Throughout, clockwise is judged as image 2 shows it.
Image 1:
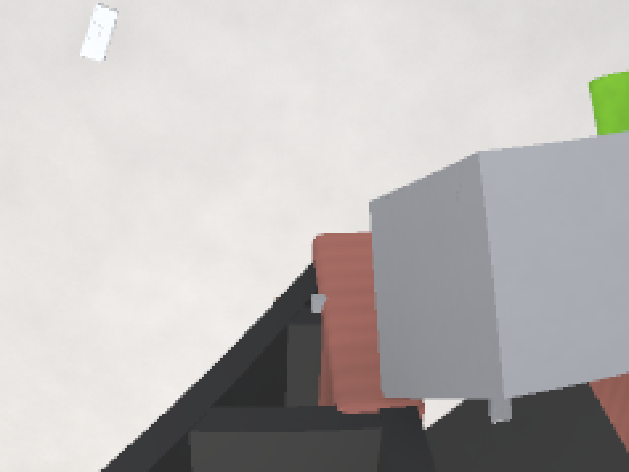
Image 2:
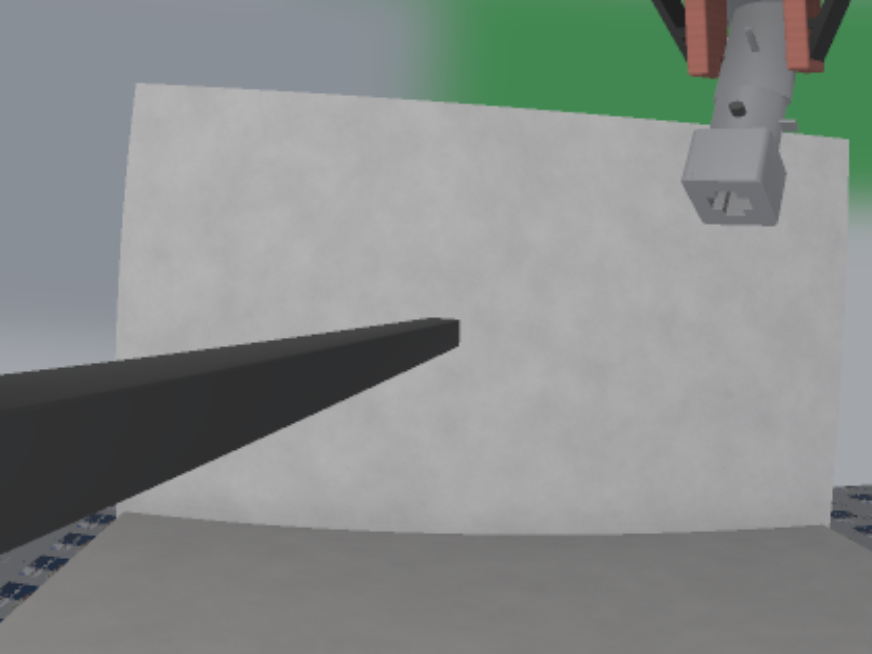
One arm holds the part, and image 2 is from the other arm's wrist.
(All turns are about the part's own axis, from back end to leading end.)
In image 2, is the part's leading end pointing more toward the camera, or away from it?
toward
